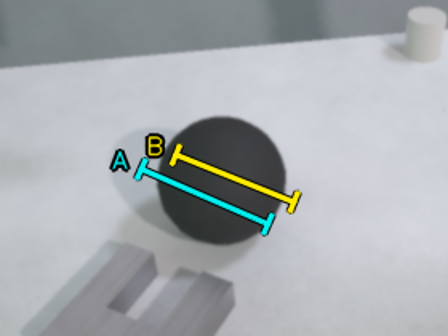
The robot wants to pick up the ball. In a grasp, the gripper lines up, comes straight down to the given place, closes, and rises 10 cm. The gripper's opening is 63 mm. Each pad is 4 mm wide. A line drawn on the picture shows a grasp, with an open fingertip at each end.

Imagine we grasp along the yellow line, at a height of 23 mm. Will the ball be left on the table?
No.
